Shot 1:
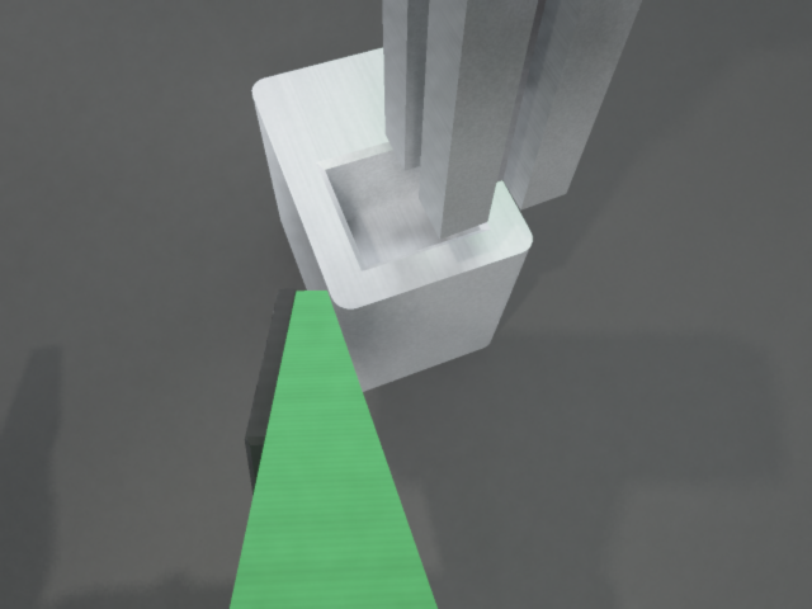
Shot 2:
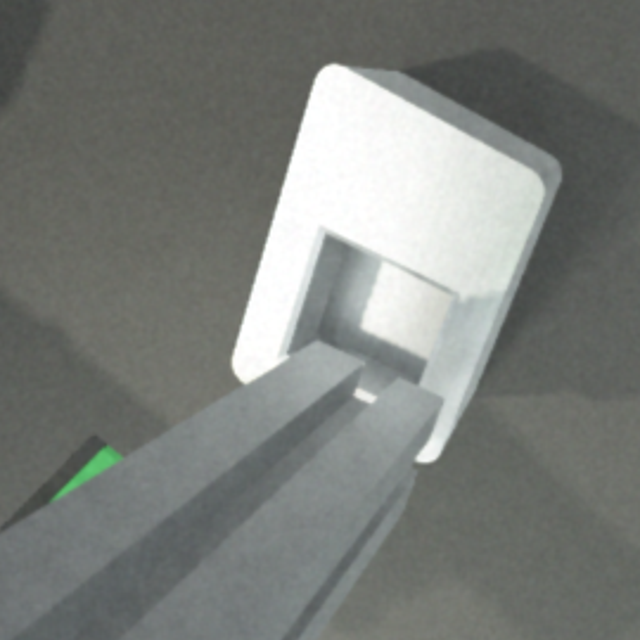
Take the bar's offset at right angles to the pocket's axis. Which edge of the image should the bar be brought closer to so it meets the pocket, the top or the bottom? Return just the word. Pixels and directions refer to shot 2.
top
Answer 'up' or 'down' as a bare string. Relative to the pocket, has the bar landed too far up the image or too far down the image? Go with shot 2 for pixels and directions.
down
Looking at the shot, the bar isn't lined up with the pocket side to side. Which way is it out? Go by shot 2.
Right
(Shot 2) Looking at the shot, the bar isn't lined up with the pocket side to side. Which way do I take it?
Left
